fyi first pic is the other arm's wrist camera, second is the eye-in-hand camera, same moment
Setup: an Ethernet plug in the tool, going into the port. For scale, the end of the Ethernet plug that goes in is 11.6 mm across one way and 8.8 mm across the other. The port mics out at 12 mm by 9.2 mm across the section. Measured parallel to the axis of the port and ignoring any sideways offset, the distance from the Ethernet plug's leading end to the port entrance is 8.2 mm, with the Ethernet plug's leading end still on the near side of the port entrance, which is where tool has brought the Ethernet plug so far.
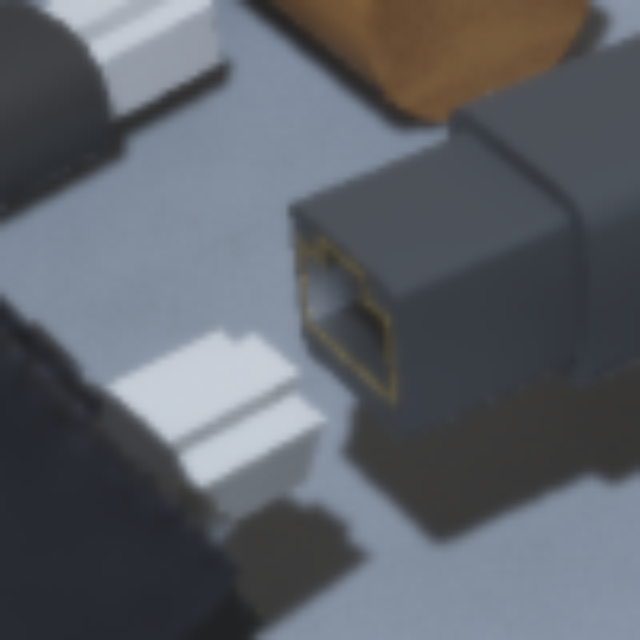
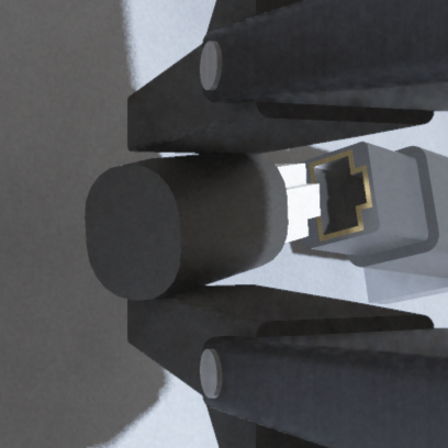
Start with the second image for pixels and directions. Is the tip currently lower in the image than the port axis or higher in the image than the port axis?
lower
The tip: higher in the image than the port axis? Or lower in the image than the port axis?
lower
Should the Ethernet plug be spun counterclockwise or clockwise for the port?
Counterclockwise
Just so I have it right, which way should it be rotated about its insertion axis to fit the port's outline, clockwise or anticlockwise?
Anticlockwise
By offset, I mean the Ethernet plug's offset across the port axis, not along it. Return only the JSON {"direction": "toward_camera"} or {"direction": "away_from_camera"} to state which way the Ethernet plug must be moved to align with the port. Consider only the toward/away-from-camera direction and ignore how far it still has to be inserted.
{"direction": "toward_camera"}
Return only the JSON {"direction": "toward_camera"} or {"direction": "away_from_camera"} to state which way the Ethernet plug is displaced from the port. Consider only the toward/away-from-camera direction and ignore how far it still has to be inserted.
{"direction": "away_from_camera"}
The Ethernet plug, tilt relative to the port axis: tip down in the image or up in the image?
up
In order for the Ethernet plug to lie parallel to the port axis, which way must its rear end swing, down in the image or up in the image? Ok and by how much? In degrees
up, 10°
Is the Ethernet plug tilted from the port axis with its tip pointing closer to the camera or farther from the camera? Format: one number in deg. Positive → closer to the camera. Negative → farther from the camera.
-14
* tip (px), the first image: (265, 404)
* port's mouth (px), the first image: (347, 321)
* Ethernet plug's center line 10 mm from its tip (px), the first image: (171, 454)
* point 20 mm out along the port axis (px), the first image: (120, 419)
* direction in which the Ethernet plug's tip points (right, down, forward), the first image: [0.63, -0.41, 0.66]
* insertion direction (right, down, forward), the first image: [0.81, -0.39, 0.43]
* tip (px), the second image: (288, 199)
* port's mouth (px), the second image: (335, 195)
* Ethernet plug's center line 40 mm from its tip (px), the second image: (148, 229)
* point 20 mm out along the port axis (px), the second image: (260, 178)
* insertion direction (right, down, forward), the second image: [0.67, 0.11, 0.73]
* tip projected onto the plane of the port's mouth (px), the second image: (317, 205)
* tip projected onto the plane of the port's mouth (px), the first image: (356, 365)
